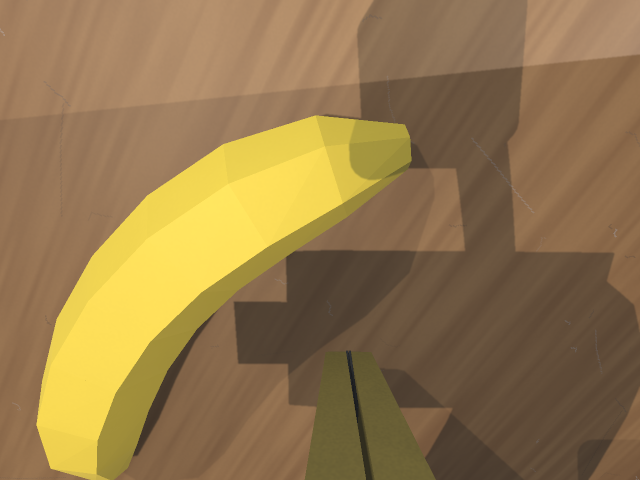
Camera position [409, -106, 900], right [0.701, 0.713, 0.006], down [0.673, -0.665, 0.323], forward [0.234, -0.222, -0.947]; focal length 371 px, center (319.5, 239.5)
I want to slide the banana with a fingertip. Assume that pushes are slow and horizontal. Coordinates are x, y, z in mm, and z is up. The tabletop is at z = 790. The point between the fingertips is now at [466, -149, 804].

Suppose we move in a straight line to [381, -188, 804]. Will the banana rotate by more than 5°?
Yes.

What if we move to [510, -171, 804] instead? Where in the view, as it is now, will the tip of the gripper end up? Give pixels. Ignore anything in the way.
[386, 470]

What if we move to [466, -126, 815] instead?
[414, 334]
